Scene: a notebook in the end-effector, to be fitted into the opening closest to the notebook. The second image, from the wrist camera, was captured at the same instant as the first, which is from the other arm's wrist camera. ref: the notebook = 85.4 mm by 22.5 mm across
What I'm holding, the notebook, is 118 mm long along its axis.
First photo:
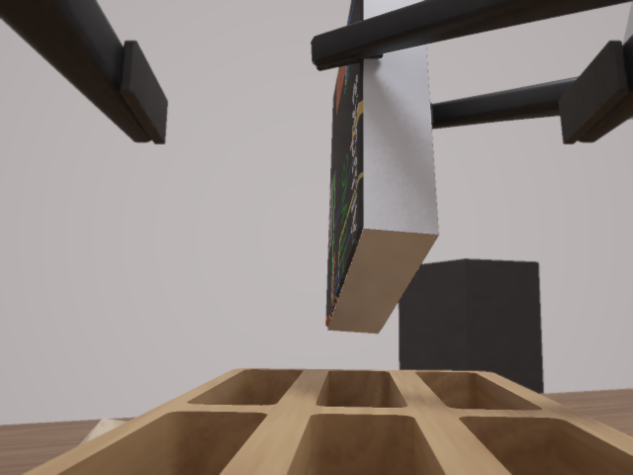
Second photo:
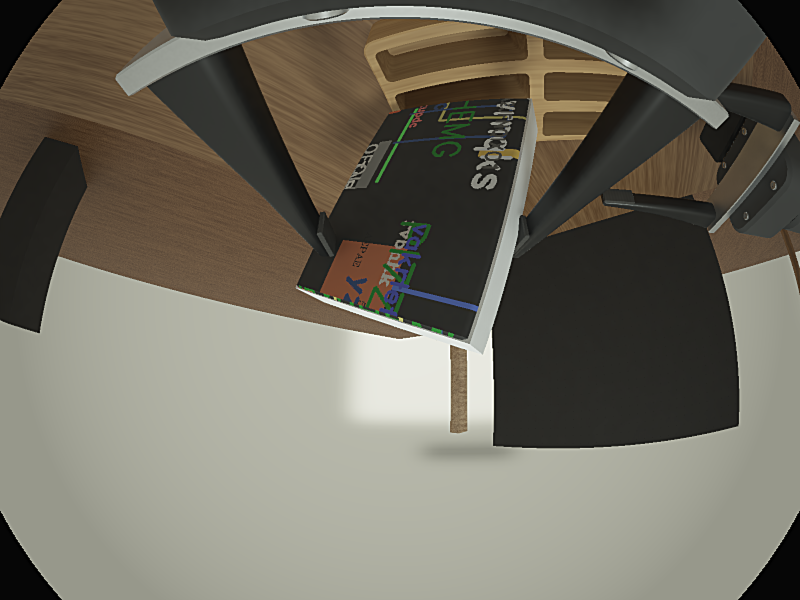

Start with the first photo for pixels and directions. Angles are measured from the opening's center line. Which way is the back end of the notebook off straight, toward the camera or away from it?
Away from the camera, by 21°.
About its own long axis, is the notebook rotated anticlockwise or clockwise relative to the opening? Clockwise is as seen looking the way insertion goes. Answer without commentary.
Anticlockwise
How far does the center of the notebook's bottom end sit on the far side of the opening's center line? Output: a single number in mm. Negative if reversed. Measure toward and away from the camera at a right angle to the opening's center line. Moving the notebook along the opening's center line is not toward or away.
6.6
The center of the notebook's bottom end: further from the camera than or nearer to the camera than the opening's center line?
Further
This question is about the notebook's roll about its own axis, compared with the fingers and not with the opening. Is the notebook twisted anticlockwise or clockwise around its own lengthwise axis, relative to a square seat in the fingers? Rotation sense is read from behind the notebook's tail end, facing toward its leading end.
Anticlockwise
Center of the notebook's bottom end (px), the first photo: (372, 291)
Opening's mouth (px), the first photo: (359, 384)
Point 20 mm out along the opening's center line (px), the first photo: (359, 321)
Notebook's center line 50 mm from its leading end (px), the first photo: (371, 167)
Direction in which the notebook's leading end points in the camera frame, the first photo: [-0.04, 0.88, -0.47]
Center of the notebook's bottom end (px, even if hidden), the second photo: (458, 116)
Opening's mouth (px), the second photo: (464, 94)
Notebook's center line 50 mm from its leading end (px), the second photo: (430, 180)
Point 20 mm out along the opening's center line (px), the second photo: (468, 111)
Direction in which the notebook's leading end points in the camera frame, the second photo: [0.36, -0.92, 0.17]
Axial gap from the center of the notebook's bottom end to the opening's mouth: 29.6 mm
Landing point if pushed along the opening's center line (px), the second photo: (452, 91)
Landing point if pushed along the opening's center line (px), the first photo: (372, 382)
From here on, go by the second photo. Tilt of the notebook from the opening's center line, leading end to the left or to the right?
Right
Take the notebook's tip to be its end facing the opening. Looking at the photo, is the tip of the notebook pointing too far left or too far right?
It's pointing too far right.
